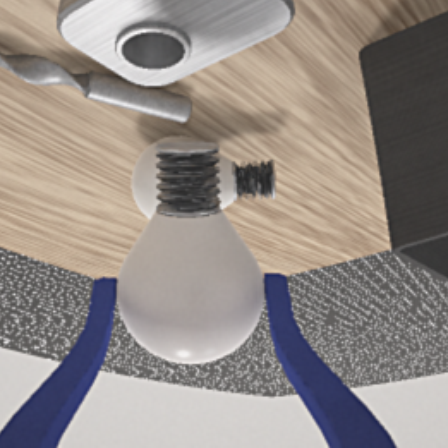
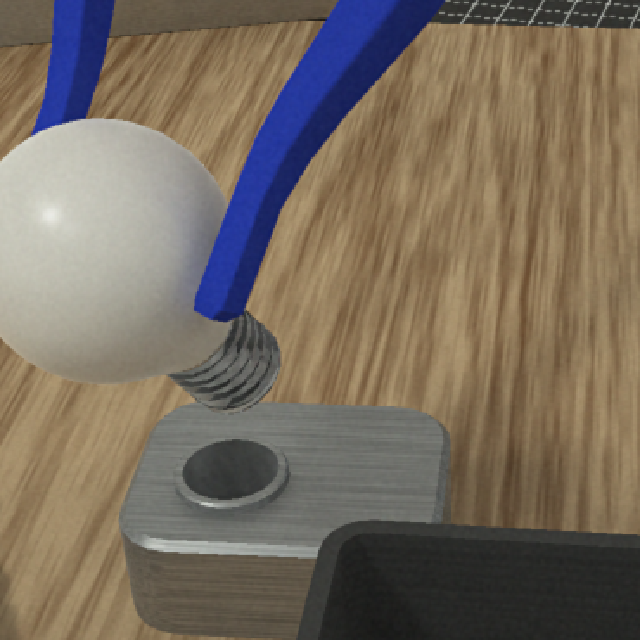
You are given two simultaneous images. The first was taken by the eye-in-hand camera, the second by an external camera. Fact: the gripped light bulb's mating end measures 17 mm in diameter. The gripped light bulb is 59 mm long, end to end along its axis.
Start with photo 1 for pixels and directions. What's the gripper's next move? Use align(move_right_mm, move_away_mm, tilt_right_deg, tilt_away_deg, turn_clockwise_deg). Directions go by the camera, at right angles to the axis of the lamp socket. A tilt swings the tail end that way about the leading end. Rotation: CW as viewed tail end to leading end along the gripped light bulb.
align(-9.5, -2.0, -2, -34, 0)
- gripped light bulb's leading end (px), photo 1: (187, 144)
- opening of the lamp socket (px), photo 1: (153, 51)
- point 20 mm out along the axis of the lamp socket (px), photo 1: (150, 114)
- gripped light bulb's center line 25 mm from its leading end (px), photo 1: (189, 240)
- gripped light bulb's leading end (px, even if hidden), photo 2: (239, 371)
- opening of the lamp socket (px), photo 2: (230, 468)
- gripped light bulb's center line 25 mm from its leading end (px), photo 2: (158, 299)
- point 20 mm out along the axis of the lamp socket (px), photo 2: (220, 379)
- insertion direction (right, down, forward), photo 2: [0.01, 0.81, 0.59]
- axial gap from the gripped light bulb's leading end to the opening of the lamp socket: 27.5 mm
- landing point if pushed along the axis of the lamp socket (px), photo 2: (254, 497)
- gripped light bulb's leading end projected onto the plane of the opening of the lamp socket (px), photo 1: (187, 56)
